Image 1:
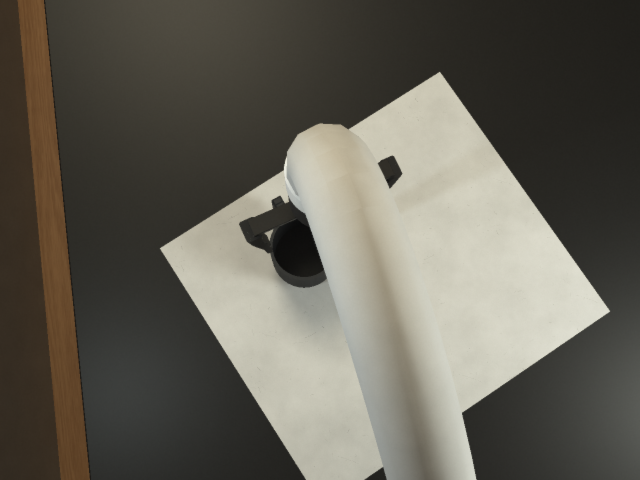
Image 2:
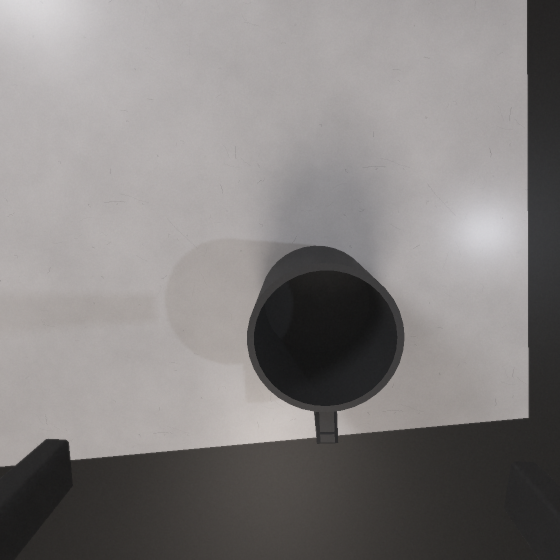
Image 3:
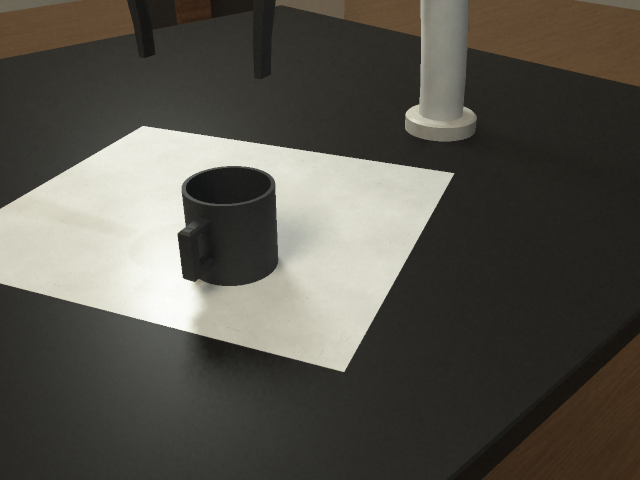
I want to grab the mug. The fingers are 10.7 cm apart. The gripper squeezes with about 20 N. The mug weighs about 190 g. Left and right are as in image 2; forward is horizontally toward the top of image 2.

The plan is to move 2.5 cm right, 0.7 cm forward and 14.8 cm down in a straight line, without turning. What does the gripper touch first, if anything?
Nothing
